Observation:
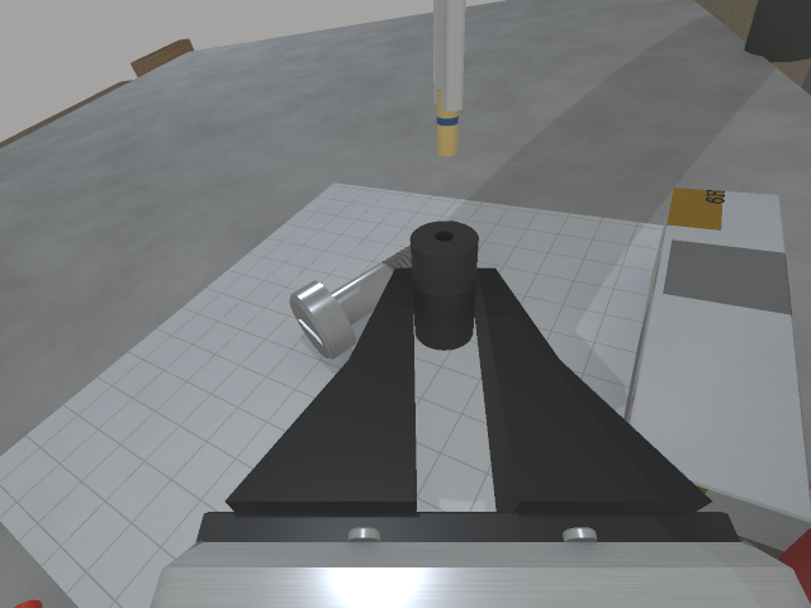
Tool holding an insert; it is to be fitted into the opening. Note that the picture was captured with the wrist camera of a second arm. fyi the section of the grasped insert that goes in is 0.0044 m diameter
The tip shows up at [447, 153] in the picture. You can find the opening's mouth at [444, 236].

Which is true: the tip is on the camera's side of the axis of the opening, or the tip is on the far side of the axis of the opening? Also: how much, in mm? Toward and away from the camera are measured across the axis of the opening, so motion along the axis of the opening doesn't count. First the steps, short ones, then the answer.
Tip at [447, 153], opening at [444, 236]
Gap along the axis ≈ 21.4 mm
Pushed straight in, it lands at [446, 239]
Its miss has a component of 3.2 px towards the camera
Scale that way ≈ 2.04 px/mm
Offset = 3.2 / 2.04 = 1.6 mm
So: camera's side, 1.6 mm
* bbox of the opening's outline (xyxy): [434, 231, 453, 241]
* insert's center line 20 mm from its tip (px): [448, 47]
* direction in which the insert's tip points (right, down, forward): [0.05, 0.79, 0.61]
